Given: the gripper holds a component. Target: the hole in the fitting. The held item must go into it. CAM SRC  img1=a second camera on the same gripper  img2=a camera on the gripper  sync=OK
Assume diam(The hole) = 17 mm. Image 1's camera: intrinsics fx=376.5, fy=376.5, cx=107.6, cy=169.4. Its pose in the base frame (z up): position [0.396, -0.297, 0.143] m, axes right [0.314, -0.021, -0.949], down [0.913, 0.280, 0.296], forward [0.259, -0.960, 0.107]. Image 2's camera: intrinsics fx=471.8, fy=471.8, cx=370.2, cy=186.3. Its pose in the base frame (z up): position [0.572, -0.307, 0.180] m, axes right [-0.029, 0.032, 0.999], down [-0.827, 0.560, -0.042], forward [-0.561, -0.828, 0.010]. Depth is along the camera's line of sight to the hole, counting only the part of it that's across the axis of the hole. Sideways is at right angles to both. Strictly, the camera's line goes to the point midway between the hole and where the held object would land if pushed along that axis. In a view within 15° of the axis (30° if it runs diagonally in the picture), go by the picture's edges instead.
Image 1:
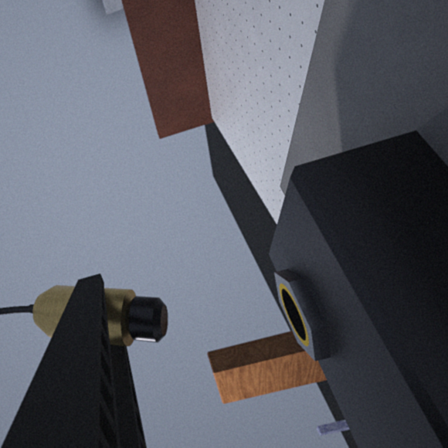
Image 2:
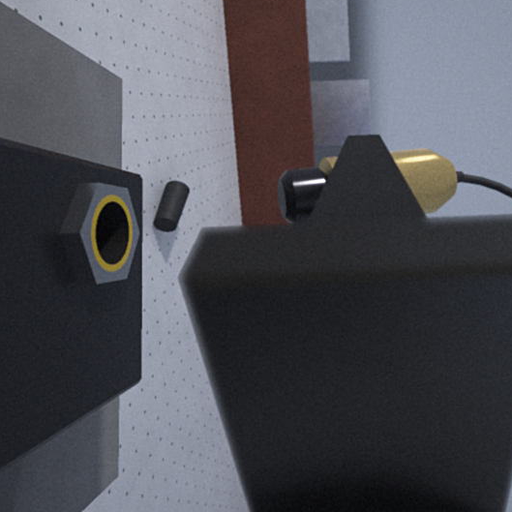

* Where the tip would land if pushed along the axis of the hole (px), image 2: [132, 204]
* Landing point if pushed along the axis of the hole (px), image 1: [277, 290]
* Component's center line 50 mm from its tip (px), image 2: [432, 180]
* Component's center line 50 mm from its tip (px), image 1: [51, 310]
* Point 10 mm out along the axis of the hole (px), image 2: [150, 231]
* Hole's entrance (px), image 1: [293, 313]

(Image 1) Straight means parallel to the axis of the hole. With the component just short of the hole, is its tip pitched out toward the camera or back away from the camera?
Out toward the camera

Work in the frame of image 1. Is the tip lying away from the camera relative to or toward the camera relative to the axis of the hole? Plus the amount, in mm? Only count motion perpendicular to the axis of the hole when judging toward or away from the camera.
Away, 9.9 mm

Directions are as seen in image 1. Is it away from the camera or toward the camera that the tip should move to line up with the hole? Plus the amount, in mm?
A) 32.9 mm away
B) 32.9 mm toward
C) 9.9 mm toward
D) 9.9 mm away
C
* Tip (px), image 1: [164, 320]
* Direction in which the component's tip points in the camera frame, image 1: [0.92, -0.07, -0.38]
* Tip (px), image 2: [281, 198]

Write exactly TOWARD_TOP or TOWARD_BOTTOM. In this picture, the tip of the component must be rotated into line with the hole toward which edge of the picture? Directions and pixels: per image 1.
TOWARD_TOP

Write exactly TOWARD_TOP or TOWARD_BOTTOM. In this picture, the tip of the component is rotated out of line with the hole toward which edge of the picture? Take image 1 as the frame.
TOWARD_BOTTOM
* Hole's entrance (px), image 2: [113, 232]

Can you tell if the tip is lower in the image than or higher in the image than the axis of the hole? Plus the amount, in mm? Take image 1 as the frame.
Higher, 8.6 mm

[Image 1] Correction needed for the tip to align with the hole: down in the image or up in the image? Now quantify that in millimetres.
Down, 8.6 mm
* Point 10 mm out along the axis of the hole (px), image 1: [263, 321]

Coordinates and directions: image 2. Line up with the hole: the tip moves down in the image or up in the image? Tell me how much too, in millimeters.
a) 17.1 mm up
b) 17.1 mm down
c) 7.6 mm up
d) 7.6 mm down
d

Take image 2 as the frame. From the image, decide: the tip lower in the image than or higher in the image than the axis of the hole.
Higher
